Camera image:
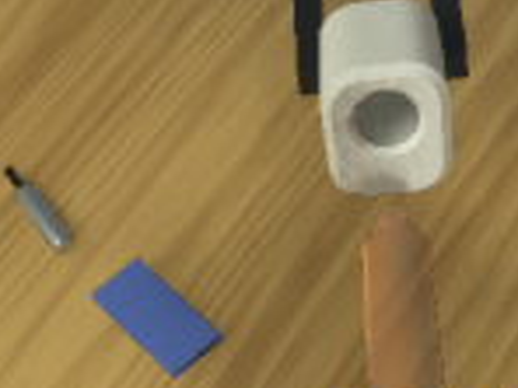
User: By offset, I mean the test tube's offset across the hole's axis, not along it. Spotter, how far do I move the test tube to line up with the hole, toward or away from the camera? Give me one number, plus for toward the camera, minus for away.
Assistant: +1.9 mm
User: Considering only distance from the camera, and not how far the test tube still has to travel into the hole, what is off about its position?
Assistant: It is too far from the camera
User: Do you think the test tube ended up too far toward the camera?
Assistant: No
